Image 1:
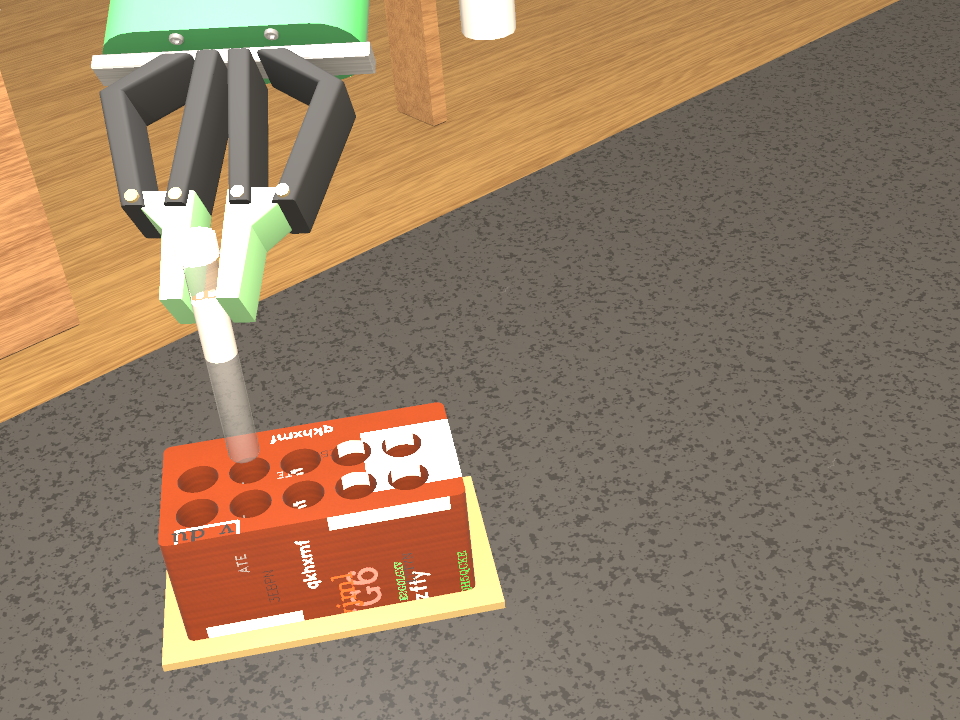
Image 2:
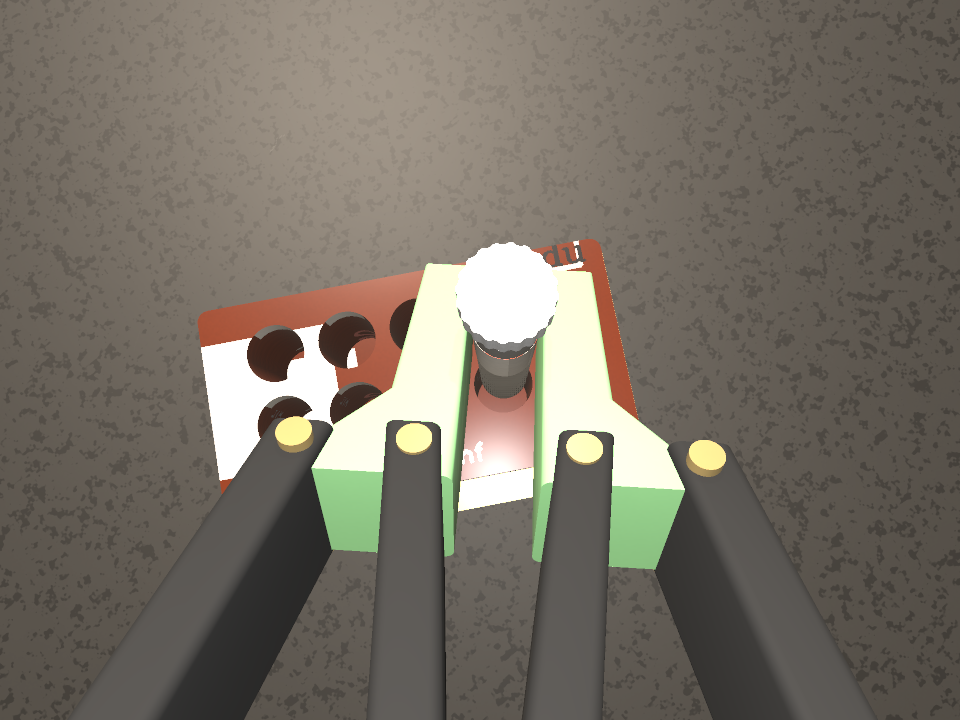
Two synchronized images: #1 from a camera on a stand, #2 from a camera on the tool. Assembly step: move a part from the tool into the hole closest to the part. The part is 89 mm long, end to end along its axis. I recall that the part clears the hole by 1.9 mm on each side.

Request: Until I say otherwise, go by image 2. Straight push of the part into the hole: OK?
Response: Yes. It's lined up and straight, so guide it straight in.
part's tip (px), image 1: (244, 454)
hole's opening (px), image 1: (249, 470)
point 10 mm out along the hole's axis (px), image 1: (244, 449)
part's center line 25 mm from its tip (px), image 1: (231, 398)
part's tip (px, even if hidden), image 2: (503, 376)
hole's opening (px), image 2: (503, 383)
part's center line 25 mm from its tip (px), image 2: (504, 361)
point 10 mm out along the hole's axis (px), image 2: (503, 378)
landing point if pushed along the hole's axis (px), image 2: (503, 380)
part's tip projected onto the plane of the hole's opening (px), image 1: (249, 471)
